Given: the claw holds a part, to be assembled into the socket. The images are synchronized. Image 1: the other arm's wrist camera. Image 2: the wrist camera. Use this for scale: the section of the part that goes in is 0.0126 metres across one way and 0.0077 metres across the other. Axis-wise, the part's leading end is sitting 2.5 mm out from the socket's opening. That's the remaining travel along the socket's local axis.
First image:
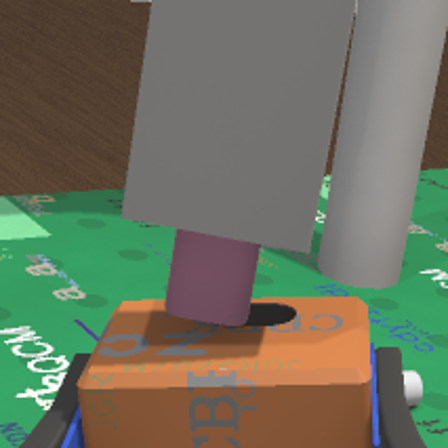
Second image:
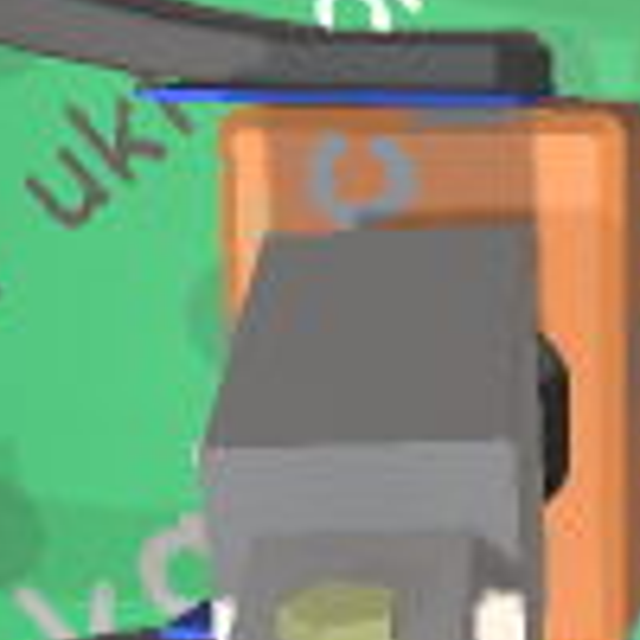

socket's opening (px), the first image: [250, 314]
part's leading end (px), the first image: [205, 315]
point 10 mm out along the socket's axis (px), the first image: [246, 254]
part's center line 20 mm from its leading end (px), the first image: [227, 185]
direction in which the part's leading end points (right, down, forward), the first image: [-0.20, 0.94, 0.26]
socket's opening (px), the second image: [508, 420]
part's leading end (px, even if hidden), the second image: [418, 342]
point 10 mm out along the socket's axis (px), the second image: [483, 441]
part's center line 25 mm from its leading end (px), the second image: [399, 467]
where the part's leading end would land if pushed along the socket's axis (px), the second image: [425, 337]
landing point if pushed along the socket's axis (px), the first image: [207, 331]
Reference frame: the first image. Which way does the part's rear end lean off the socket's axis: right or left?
right
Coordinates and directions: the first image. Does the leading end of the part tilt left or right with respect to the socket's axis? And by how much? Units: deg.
13.1° left
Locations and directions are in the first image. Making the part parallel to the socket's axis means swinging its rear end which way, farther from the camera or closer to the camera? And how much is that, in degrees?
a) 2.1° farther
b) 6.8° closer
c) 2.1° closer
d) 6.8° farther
b
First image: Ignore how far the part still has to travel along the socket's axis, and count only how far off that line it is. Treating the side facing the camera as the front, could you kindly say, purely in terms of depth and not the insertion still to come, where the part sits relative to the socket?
In front of it
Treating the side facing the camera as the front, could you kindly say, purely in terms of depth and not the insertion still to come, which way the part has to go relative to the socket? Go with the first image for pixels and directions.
Toward the back
